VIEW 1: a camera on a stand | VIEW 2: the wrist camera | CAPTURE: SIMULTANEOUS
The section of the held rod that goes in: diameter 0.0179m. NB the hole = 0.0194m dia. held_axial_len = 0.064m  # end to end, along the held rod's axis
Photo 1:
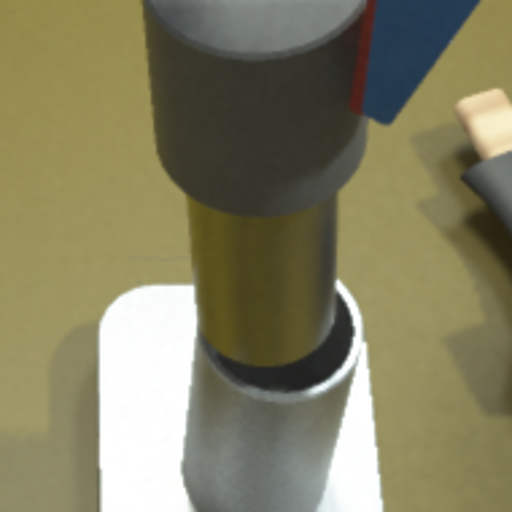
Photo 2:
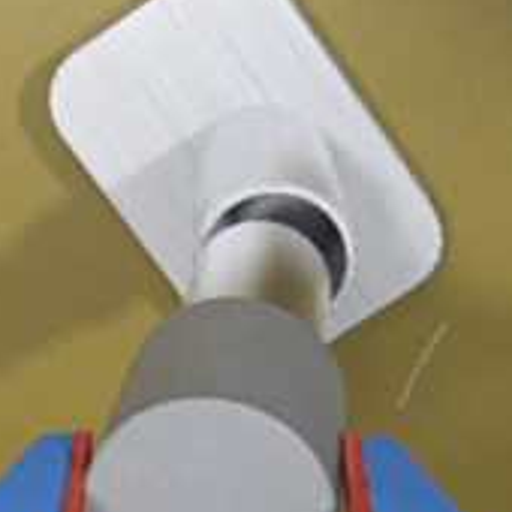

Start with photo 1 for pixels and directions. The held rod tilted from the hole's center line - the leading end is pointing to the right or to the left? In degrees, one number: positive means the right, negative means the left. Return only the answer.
6.0

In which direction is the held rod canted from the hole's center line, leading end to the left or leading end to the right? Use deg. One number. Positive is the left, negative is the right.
-6.0

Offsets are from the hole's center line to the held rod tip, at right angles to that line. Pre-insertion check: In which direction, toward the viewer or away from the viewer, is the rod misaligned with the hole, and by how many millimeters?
Toward the viewer, 0.7 mm

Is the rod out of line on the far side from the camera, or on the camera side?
On the camera side, 0.7 mm.

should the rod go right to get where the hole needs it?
yes

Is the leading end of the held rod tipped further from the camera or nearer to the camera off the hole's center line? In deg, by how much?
2.6 degrees nearer

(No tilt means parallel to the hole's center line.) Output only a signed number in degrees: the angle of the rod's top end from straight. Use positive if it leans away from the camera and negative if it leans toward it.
2.6
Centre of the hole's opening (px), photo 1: (280, 326)
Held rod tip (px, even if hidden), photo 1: (265, 314)
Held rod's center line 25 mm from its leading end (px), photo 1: (262, 197)
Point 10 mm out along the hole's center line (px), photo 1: (287, 287)
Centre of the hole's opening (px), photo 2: (274, 261)
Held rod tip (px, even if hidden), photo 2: (262, 281)
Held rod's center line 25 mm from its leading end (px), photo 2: (245, 355)
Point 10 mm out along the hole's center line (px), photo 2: (277, 288)
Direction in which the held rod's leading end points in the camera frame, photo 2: [0.11, -0.28, 0.95]
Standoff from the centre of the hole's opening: 0.36 cm
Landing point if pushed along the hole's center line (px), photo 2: (261, 272)
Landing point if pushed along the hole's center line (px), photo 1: (263, 328)

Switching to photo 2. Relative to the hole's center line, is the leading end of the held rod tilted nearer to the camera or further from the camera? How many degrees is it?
0.9 degrees further
